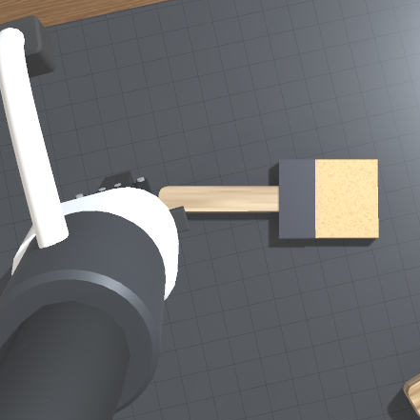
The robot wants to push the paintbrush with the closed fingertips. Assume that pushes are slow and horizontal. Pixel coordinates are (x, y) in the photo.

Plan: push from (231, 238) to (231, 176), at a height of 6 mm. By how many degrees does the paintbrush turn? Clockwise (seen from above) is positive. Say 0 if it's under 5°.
26
